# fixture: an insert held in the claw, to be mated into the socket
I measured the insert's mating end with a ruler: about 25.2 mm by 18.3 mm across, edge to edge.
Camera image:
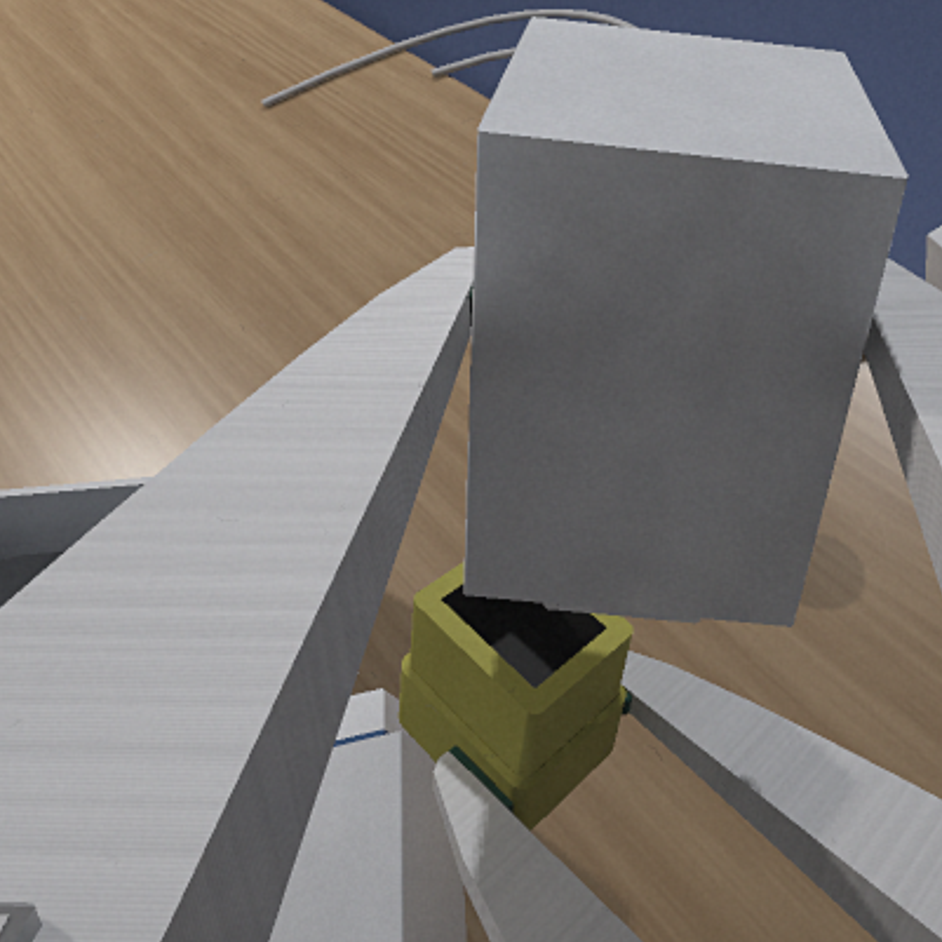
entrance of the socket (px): [524, 613]
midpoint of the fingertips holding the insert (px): [664, 260]
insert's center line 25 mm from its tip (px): [640, 458]
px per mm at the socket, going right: 5.2
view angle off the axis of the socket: 40 degrees
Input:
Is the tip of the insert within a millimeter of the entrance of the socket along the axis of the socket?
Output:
no
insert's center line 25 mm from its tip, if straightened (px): [648, 462]
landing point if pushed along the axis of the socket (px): [601, 679]
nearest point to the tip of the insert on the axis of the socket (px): [539, 509]
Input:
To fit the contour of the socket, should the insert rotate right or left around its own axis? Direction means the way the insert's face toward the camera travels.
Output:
left
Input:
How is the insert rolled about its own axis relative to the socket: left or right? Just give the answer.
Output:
right
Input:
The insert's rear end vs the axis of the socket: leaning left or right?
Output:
left
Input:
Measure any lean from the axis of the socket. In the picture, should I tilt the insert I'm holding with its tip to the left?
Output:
Yes
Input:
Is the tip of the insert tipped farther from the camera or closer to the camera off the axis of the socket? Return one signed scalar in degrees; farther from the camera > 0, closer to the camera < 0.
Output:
-1
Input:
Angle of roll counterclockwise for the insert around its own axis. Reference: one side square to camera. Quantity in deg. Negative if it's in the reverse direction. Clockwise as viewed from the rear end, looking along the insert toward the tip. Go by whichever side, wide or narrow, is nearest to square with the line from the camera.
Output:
3
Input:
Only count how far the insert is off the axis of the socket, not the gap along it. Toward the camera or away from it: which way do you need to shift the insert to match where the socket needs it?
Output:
Away
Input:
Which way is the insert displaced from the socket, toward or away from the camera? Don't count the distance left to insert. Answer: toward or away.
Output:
toward
